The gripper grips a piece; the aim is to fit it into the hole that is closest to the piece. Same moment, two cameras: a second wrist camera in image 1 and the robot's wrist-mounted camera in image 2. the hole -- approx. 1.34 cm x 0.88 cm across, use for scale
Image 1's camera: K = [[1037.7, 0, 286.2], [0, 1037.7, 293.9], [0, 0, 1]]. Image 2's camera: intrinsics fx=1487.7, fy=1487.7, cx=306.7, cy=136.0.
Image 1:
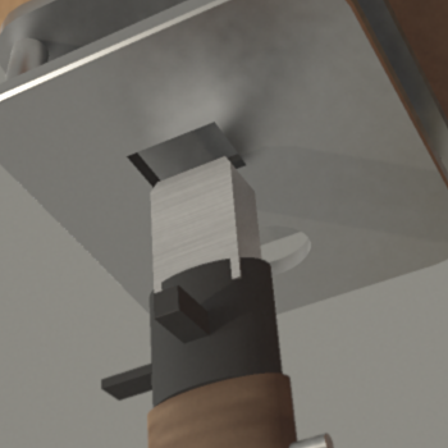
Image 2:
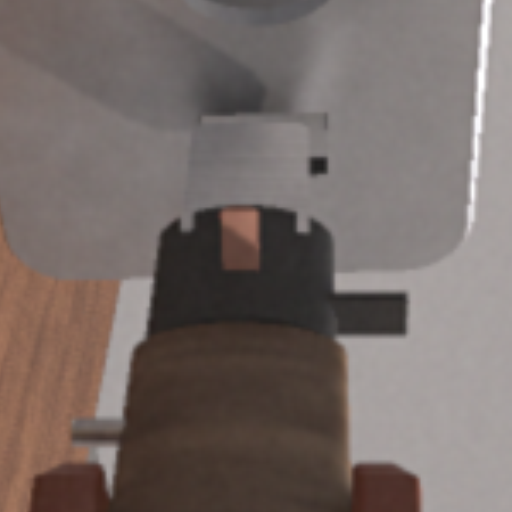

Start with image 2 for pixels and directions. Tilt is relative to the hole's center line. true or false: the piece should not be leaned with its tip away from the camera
true
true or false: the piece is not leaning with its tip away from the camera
false
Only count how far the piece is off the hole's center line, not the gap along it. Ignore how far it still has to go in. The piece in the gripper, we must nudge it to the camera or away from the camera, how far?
Away from the camera, 2.1 mm.
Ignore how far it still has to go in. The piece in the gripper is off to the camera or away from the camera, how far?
To the camera, 2.1 mm.
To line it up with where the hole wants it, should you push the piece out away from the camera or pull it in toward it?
Push out
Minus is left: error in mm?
-1.3 mm
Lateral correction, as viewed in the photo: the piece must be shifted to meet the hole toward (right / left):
Right
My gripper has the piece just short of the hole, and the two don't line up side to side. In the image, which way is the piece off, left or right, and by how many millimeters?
Left, 1.3 mm
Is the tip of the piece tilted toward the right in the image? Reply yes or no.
yes
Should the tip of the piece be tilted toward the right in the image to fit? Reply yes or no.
no
